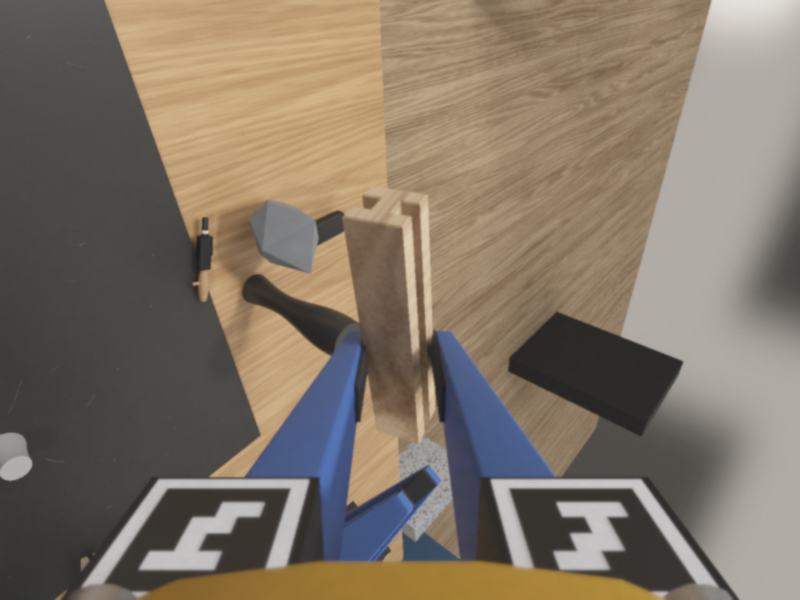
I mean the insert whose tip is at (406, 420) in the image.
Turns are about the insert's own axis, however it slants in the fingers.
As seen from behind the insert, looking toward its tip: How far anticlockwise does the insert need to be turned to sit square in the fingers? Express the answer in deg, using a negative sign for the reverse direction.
+23.3

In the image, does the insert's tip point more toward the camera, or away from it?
Away

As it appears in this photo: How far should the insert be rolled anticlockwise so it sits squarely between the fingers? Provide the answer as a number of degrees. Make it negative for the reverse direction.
+23.3
